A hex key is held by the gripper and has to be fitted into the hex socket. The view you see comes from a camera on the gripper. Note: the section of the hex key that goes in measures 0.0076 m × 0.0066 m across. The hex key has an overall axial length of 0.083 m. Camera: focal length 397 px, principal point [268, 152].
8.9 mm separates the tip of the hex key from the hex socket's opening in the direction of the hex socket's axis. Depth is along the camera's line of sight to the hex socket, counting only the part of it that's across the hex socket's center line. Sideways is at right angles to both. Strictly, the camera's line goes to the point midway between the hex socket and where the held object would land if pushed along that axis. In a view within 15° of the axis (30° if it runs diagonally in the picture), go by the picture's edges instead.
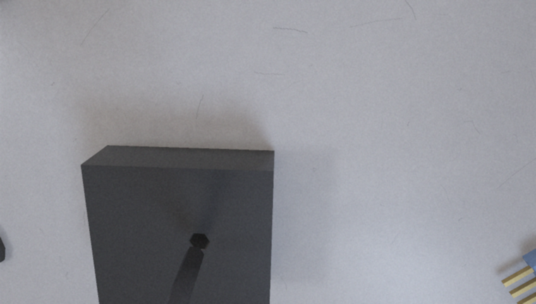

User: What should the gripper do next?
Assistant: It's lined up and straight, so guide it straight in.
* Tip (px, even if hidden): [195, 253]
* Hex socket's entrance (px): [199, 241]
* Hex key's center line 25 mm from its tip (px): [180, 294]
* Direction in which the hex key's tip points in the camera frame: [0.03, -0.32, 0.95]
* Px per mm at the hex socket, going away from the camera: 2.1
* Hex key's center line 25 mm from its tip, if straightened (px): [180, 294]
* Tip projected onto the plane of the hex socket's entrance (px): [199, 241]
